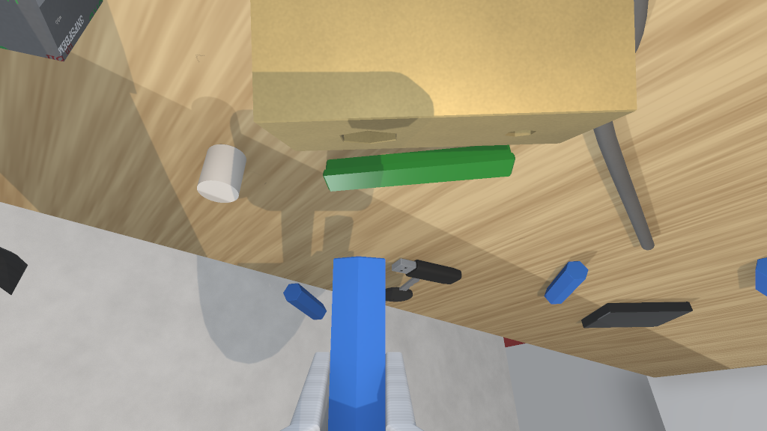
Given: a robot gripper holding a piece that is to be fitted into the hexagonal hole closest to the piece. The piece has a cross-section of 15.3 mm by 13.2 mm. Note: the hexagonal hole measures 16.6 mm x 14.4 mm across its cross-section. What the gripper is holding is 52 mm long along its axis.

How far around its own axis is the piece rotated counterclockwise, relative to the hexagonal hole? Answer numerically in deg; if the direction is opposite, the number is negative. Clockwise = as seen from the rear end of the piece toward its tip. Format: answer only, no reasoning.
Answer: -1
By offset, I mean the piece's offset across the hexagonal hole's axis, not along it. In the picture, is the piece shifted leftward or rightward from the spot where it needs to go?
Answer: It's shifted leftward.
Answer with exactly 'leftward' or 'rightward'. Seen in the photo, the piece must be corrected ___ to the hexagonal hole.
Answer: rightward
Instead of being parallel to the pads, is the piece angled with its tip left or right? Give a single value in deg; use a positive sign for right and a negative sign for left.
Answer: 0
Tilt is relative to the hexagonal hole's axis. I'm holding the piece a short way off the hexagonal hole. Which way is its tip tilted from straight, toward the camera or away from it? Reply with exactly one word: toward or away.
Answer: away
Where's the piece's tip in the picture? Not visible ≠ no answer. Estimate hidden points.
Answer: [360, 260]
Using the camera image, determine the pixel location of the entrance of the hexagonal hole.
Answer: [369, 137]
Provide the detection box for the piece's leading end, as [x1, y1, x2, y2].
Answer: [333, 256, 385, 263]
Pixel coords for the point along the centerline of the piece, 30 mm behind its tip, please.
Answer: [358, 381]
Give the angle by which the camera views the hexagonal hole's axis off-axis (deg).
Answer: 78°
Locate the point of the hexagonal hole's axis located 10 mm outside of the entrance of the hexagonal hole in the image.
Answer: [370, 175]
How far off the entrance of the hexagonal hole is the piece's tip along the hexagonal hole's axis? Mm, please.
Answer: 32.7 mm
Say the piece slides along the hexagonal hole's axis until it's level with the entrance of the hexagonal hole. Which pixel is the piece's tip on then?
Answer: [356, 137]
